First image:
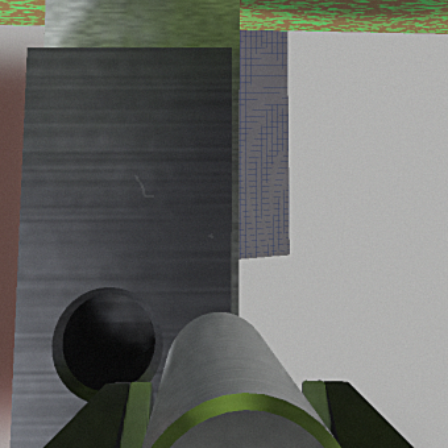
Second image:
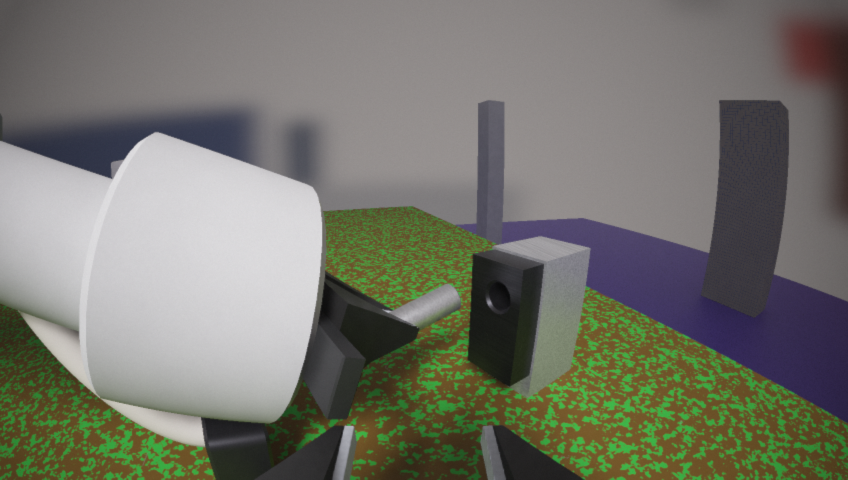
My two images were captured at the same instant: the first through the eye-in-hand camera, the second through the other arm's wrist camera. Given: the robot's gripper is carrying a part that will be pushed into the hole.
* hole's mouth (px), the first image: (107, 345)
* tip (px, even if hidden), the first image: (218, 369)
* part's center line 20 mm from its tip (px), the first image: (223, 402)
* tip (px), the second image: (453, 296)
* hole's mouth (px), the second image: (497, 297)
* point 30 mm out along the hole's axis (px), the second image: (445, 314)
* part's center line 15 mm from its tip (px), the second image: (426, 310)
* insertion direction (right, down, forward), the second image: [0.82, -0.14, 0.55]
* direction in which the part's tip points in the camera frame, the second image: [0.82, -0.35, 0.45]
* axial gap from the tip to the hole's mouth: 12.8 mm
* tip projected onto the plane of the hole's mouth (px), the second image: (473, 290)
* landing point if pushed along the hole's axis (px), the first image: (219, 332)
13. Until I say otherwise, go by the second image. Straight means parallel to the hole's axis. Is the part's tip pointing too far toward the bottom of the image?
No
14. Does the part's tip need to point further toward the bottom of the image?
Yes
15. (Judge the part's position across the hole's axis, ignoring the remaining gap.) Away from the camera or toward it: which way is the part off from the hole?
away
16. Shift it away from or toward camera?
Toward
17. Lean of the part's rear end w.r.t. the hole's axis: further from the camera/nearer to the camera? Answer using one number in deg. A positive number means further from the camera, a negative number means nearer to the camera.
9
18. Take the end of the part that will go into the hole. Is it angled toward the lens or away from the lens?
Toward the lens
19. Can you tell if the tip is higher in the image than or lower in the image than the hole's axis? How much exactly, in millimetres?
6.5 mm higher
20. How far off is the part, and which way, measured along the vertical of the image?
6.5 mm toward the top
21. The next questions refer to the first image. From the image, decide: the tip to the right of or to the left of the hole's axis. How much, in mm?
15.3 mm right
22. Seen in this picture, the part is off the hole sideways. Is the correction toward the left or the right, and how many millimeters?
Toward the left, 15.3 mm
